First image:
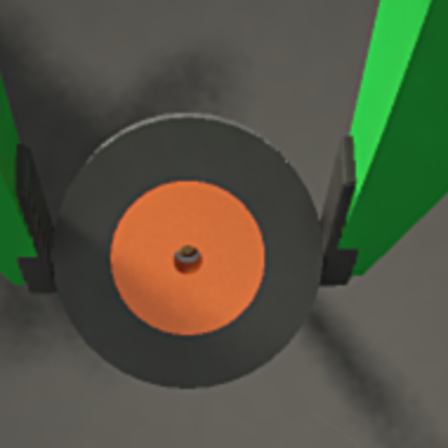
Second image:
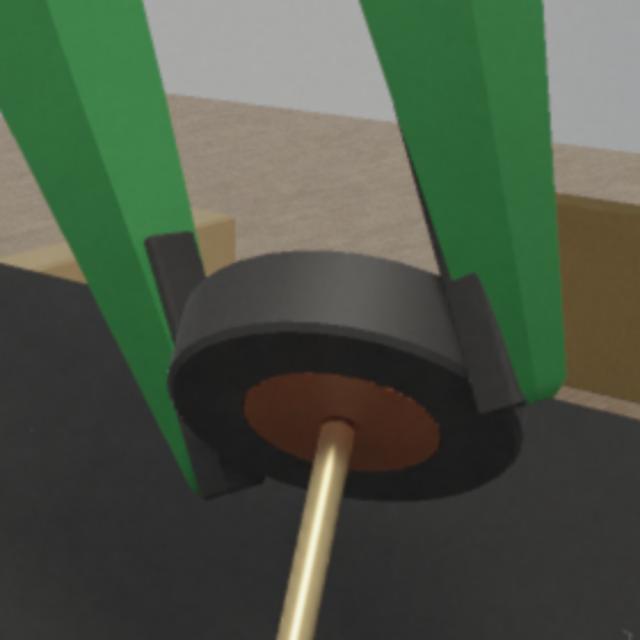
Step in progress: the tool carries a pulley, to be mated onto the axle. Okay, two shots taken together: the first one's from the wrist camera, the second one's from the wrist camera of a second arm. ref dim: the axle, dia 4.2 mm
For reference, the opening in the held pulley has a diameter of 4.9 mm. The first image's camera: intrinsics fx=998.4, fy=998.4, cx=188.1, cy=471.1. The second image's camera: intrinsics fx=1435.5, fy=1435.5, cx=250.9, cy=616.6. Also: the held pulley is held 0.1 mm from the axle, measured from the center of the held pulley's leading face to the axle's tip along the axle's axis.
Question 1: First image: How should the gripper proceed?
It's lined up and straight, so guide it straight on.
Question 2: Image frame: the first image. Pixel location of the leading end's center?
(187, 248)
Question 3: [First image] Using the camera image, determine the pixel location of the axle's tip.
(187, 246)
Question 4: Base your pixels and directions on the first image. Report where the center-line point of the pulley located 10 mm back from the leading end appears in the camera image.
(187, 260)
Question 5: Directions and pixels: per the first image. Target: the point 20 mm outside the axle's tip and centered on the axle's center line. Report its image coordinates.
(187, 271)
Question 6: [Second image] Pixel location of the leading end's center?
(341, 425)
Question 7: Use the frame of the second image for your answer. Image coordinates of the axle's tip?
(338, 425)
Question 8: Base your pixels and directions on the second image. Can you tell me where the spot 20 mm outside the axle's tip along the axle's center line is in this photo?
(367, 287)
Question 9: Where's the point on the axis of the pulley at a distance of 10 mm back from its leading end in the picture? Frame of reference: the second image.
(355, 355)
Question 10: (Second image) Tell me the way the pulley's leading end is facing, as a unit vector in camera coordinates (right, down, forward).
[-0.20, 0.93, -0.32]
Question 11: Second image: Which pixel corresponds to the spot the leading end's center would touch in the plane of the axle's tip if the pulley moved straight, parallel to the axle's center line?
(340, 426)
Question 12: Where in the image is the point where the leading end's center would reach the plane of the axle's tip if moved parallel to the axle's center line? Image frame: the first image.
(187, 248)
